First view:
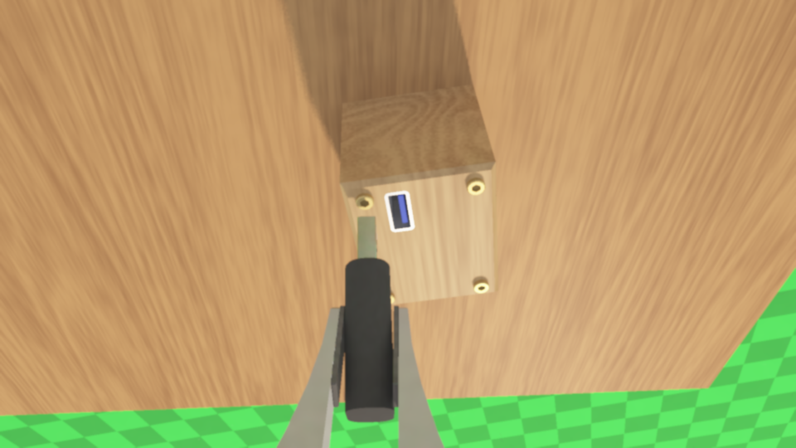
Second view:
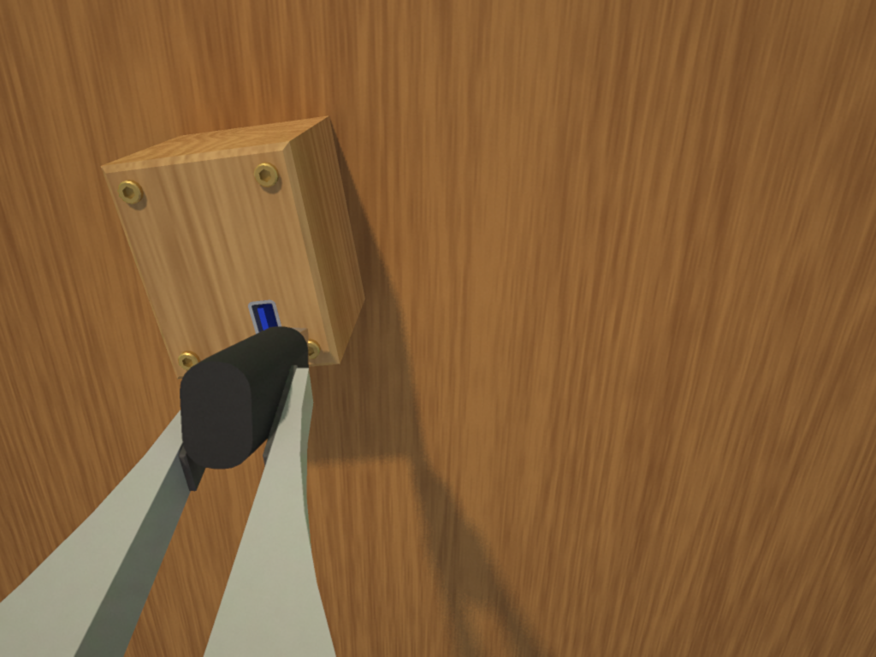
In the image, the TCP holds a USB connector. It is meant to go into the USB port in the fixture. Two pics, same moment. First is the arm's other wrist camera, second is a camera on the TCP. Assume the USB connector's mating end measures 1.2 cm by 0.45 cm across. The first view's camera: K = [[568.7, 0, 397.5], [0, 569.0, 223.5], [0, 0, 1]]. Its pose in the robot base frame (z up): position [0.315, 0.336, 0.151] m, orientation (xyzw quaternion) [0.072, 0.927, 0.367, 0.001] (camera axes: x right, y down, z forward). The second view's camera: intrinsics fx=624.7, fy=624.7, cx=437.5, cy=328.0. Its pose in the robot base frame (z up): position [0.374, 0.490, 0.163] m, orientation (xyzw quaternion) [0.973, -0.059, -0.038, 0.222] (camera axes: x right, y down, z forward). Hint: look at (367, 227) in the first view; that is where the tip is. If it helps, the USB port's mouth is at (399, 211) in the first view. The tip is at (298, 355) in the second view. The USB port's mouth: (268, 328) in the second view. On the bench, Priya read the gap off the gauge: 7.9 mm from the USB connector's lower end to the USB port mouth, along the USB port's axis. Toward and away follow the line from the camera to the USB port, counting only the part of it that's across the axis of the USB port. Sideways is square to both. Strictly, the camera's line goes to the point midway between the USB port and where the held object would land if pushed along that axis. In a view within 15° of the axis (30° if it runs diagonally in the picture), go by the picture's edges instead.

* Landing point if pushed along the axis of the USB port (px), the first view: (367, 206)
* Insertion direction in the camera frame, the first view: [-0.05, -0.68, 0.73]
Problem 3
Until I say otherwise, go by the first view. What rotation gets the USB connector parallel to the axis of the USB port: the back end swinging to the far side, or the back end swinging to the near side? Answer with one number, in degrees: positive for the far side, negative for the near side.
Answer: -18
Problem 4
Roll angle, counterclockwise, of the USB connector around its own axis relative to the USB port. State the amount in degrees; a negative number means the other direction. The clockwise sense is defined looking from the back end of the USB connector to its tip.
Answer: -7
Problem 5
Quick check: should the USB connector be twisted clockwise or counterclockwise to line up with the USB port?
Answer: counterclockwise
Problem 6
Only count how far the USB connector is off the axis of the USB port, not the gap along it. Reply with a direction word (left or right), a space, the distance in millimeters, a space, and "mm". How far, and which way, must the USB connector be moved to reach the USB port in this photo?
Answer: right 8.5 mm
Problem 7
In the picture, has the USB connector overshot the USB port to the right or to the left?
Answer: It has overshot to the left.
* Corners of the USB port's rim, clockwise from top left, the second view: (251, 304), (272, 302), (285, 352), (265, 354)
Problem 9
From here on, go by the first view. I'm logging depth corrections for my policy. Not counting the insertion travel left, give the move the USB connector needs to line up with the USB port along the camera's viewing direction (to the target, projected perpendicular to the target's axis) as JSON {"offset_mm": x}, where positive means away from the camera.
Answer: {"offset_mm": 2.4}
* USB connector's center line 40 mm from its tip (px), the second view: (229, 405)
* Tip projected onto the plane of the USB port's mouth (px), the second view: (307, 338)
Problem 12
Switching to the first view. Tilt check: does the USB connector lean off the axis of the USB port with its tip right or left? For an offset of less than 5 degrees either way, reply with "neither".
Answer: neither
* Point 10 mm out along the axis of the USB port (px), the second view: (254, 349)
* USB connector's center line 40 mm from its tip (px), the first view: (369, 390)
